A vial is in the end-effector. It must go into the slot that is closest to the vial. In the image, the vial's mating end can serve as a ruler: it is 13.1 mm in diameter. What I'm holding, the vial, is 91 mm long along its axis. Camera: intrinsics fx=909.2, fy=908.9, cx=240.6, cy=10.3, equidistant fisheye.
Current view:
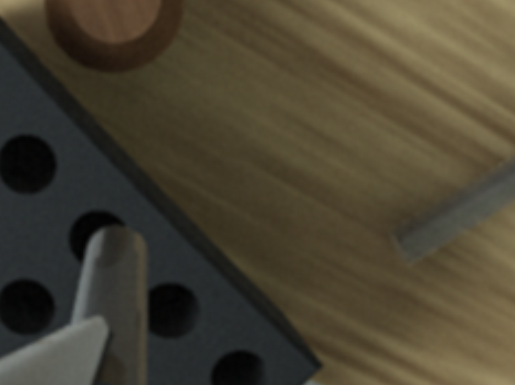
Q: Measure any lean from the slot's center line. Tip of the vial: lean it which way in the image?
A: Left
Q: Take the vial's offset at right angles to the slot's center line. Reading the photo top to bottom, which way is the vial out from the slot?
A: Toward the top
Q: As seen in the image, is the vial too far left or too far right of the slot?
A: Too far right
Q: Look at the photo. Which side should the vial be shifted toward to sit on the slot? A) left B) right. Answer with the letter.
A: A
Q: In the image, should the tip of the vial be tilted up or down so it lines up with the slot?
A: down
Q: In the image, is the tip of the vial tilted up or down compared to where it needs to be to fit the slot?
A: up
